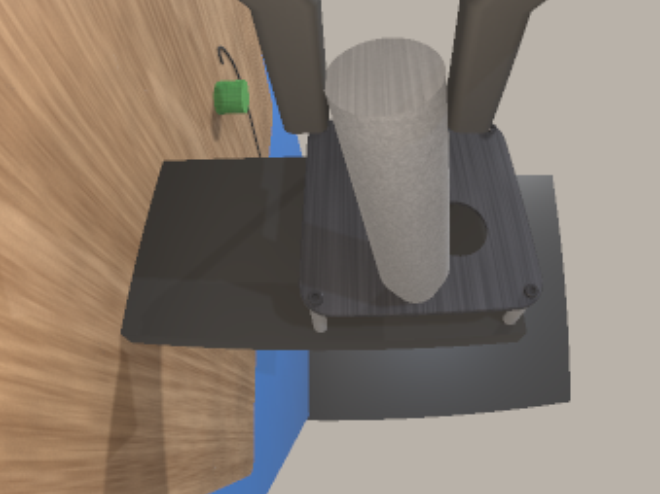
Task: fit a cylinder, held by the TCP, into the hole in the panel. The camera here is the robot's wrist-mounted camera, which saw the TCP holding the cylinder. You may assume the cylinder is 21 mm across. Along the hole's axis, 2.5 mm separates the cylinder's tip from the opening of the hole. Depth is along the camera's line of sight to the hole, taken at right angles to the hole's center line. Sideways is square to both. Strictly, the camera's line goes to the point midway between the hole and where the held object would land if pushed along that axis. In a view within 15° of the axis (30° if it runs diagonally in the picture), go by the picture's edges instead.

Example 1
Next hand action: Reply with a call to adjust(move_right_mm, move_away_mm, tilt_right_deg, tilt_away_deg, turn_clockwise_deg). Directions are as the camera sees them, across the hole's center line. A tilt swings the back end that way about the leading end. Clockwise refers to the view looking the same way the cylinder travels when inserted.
adjust(7.0, 26.3, 10, 4, 0)
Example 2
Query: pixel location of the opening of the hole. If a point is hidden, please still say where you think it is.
[456, 227]
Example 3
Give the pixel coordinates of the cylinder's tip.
[416, 282]
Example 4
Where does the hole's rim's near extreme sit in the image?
[448, 254]
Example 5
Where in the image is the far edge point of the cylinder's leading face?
[422, 263]
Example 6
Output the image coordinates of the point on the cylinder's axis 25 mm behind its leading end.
[410, 243]
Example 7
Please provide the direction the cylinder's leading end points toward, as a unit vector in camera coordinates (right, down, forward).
[0.17, 0.56, 0.81]
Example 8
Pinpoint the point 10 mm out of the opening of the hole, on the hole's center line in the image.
[461, 211]
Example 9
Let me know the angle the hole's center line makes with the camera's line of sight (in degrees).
34.8
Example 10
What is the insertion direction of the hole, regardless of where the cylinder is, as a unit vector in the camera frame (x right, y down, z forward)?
[-0.01, 0.57, 0.82]
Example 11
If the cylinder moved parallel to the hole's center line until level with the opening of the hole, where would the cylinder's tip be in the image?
[415, 286]
